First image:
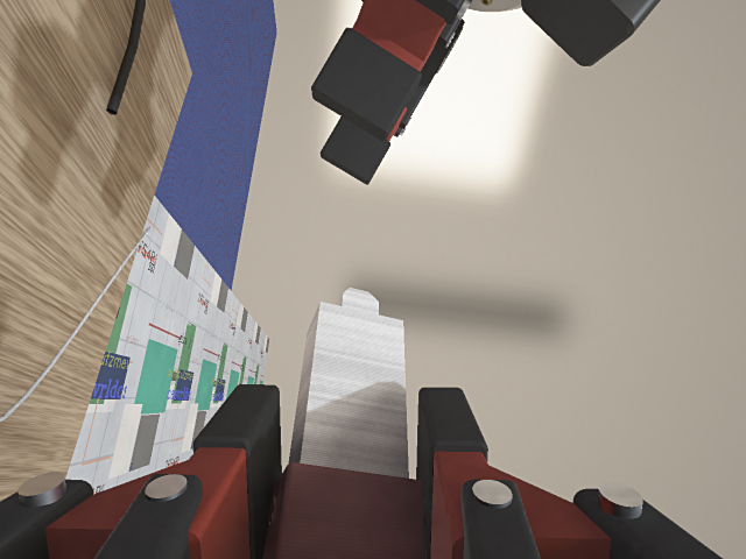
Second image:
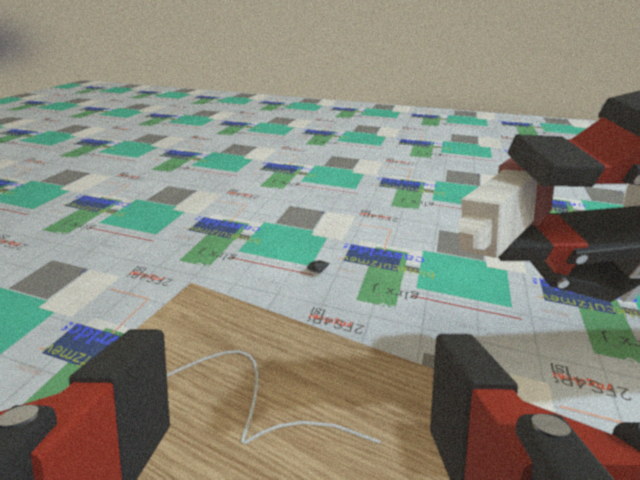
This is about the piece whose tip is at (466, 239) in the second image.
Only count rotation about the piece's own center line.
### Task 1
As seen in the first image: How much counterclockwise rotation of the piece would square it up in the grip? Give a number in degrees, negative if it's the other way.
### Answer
19.9
